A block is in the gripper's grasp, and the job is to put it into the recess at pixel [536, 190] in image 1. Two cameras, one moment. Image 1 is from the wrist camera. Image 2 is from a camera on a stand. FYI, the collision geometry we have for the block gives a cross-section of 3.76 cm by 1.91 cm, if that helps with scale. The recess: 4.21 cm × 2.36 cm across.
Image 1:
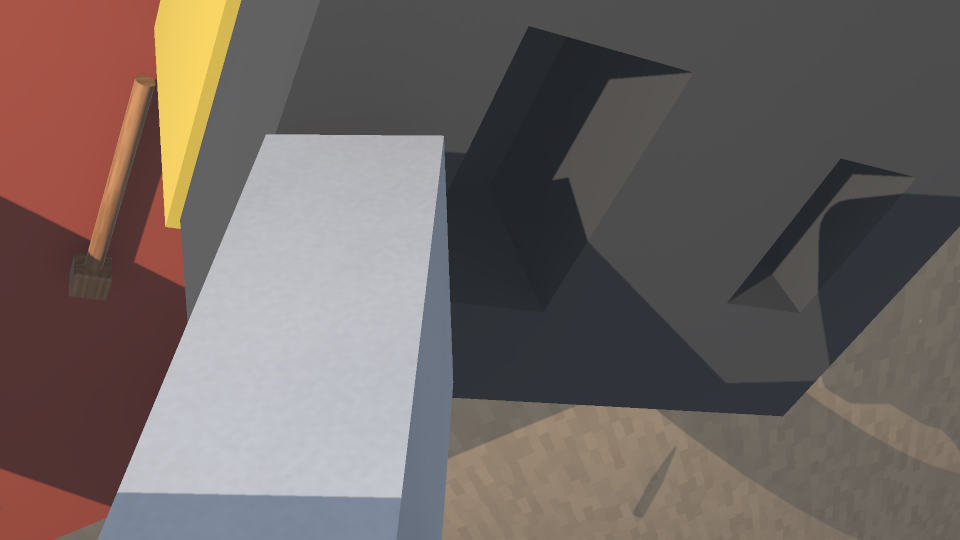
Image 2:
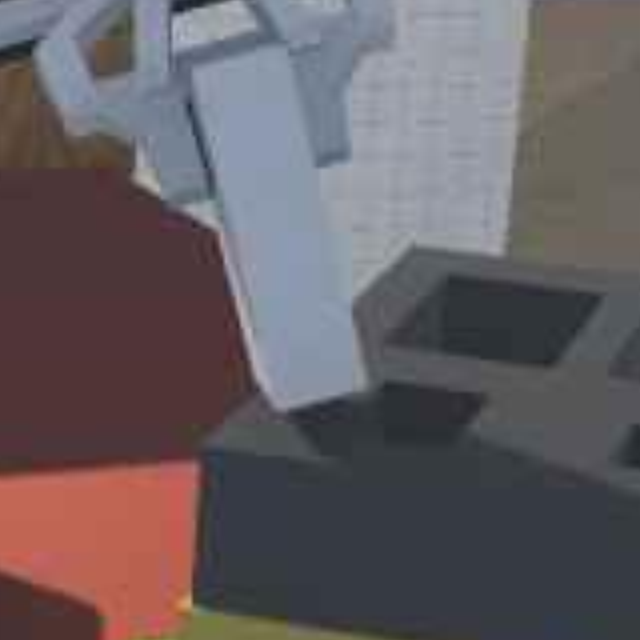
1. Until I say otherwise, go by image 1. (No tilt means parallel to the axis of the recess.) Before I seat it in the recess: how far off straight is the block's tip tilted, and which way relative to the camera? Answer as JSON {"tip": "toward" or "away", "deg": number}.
{"tip": "away", "deg": 10.8}
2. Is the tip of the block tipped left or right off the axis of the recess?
right
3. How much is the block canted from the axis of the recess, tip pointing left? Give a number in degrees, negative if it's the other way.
-15.1
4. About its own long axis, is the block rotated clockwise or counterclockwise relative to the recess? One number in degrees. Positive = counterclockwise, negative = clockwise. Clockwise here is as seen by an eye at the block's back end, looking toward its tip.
24.1
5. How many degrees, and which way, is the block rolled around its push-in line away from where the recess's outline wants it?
24.1° counterclockwise.
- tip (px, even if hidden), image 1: (370, 267)
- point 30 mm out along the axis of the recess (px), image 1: (625, 365)
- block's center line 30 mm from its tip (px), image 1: (331, 465)
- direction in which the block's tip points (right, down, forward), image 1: [0.03, -0.63, 0.78]
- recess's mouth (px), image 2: (416, 413)
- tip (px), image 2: (311, 384)
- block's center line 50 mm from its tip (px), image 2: (251, 150)
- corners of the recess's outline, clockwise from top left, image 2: (385, 379), (491, 395), (448, 450), (336, 433)
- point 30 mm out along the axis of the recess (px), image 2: (429, 274)
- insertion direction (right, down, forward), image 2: [-0.06, 0.92, 0.39]
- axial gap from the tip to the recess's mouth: 6.5 mm
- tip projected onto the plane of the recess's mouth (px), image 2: (308, 414)
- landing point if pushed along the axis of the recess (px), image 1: (360, 232)
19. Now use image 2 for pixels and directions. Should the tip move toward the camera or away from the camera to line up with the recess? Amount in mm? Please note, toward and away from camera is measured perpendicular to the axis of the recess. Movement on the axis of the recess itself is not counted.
away, 6.2 mm
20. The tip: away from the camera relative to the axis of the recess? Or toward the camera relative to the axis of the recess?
toward
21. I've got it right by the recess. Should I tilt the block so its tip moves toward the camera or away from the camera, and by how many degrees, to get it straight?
Tip away from the camera, 2.9°
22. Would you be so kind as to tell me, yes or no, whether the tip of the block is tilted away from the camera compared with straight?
No
